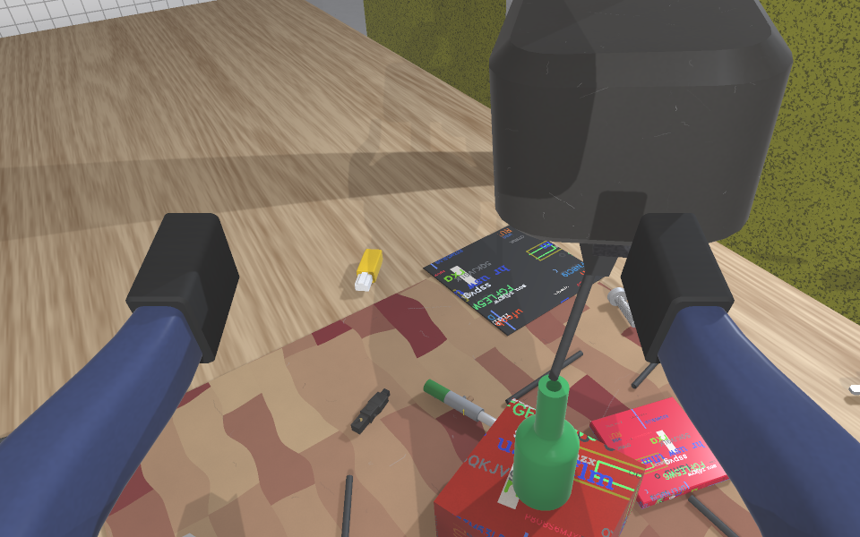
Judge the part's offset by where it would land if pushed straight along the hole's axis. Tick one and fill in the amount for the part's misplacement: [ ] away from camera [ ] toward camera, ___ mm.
Toward camera, 1 mm
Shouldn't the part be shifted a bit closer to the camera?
No
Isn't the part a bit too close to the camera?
Yes
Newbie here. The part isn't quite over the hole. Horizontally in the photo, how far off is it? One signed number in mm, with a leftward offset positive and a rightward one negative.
+1 mm
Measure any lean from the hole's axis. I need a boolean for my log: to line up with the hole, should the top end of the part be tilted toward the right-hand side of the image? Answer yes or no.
no
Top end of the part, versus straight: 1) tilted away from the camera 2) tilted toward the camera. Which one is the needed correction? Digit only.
2
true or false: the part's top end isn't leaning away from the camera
false
